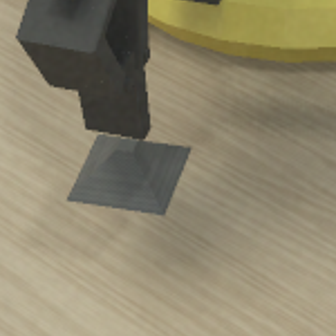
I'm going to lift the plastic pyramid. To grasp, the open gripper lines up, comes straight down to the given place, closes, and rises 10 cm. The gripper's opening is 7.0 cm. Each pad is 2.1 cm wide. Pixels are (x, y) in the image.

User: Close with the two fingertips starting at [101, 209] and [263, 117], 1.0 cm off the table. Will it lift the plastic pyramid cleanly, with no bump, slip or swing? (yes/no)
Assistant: no
